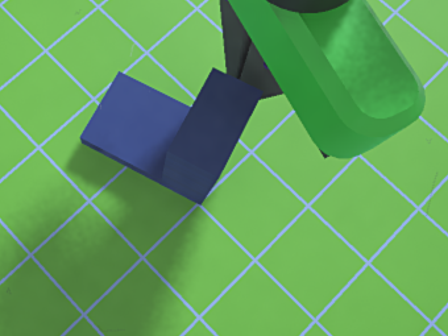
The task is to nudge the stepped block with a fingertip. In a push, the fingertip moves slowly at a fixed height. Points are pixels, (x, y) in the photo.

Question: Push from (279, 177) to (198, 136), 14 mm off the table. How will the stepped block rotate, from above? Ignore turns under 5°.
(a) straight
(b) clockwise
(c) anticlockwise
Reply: c
